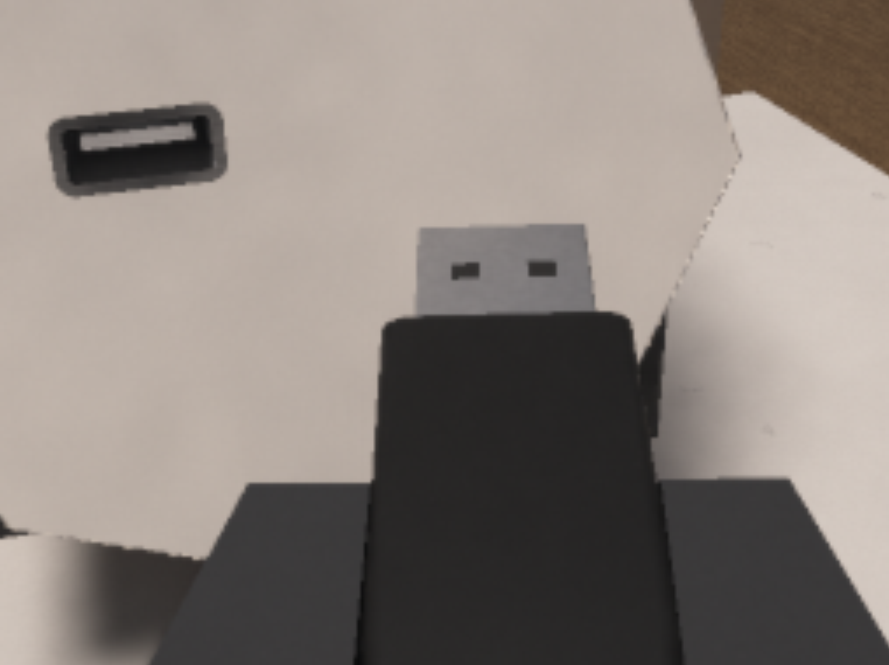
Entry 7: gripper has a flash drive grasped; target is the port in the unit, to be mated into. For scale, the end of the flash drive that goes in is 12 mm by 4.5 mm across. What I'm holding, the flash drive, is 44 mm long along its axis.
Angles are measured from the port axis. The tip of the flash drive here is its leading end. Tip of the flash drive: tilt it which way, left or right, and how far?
15° to the left
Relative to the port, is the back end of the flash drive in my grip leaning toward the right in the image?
No
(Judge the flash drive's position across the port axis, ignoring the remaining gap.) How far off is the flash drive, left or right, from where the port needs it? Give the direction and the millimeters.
24.0 mm right
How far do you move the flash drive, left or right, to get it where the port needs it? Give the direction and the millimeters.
24.0 mm left
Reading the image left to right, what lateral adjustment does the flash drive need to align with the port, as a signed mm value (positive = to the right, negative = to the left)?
-24.0 mm
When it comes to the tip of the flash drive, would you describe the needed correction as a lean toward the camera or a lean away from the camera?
Away
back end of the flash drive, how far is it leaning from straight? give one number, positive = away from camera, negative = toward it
+4°
